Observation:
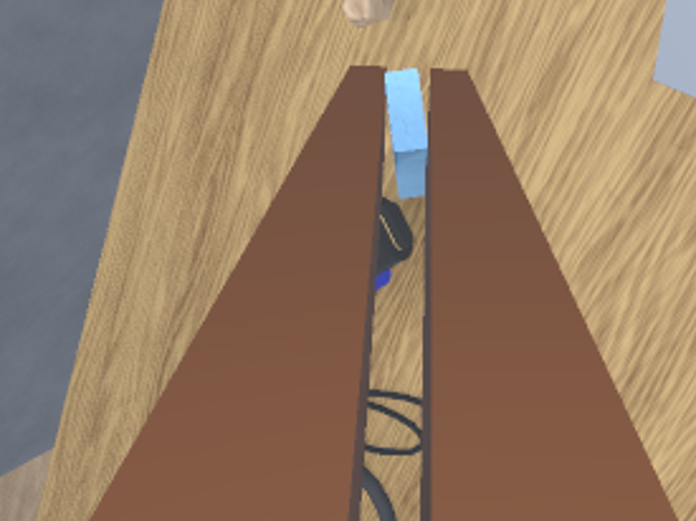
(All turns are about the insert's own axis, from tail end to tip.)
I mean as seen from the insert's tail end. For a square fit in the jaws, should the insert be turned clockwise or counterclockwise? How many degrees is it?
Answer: clockwise, 9.9°
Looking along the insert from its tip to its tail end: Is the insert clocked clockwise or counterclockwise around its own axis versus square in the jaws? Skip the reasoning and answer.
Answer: clockwise
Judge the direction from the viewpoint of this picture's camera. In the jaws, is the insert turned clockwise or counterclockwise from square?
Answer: counterclockwise
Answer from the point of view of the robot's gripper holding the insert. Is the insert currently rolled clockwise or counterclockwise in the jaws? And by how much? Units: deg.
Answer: counterclockwise, 9.9°
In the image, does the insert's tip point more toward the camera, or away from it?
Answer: away
